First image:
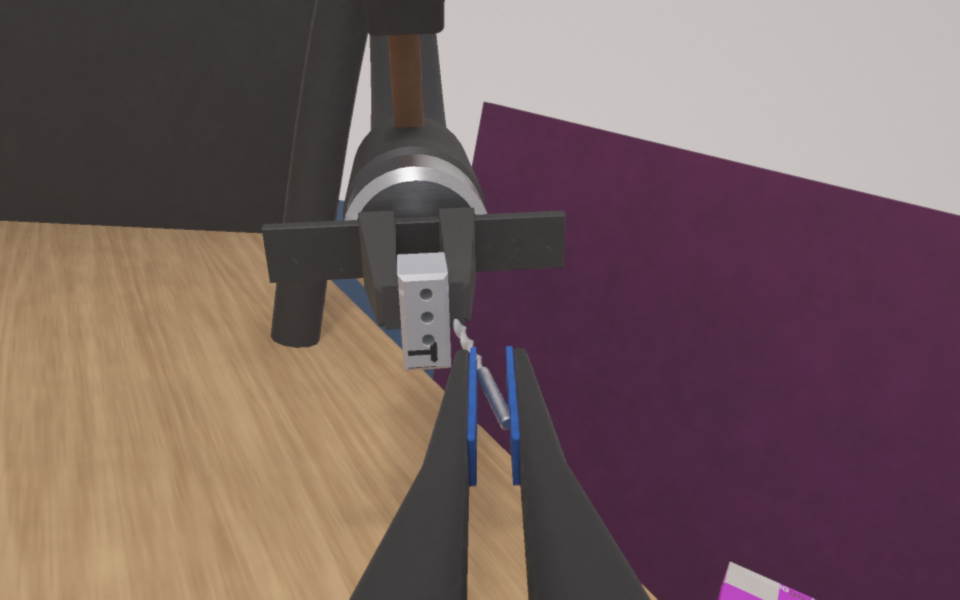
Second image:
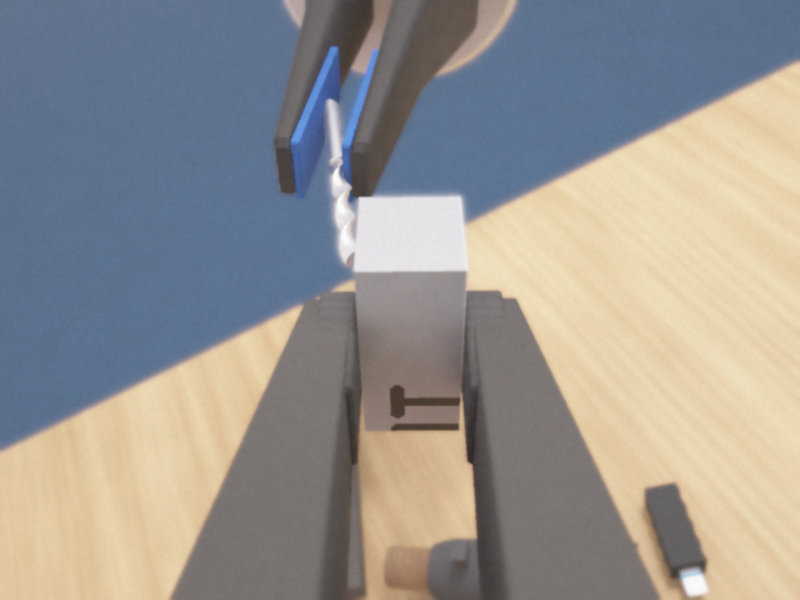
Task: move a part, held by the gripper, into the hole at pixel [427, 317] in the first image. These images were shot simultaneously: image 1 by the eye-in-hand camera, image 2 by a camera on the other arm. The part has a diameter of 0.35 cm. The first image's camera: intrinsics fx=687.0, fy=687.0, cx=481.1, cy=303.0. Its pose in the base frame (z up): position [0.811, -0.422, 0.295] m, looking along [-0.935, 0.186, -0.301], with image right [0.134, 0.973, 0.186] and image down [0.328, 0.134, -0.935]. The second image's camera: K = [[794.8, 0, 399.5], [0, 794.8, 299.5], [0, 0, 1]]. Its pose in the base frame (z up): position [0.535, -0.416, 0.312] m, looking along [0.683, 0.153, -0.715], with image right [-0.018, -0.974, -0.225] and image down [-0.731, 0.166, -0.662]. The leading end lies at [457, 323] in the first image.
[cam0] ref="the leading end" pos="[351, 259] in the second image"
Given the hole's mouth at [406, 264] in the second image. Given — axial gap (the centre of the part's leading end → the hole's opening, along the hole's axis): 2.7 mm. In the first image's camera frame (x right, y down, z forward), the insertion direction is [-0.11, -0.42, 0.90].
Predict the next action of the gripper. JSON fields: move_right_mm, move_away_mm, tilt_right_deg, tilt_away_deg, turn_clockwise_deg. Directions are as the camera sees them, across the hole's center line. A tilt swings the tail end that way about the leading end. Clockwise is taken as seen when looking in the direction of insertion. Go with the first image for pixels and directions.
{"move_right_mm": -8.4, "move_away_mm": -1.9, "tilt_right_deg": -8, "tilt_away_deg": -1, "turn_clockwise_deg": 0}
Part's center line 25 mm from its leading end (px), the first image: [478, 365]
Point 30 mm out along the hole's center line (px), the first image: [432, 369]
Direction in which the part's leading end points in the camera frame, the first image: [-0.25, -0.41, 0.88]
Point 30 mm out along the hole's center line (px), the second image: [406, 160]
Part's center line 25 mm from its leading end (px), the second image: [339, 175]
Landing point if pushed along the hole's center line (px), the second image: [351, 270]
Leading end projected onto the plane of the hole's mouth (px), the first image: [456, 319]
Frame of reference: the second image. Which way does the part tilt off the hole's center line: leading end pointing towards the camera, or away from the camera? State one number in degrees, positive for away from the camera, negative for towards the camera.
-1
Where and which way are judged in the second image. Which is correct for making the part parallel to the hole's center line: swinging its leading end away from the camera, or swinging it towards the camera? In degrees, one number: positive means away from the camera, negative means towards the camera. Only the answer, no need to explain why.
+1
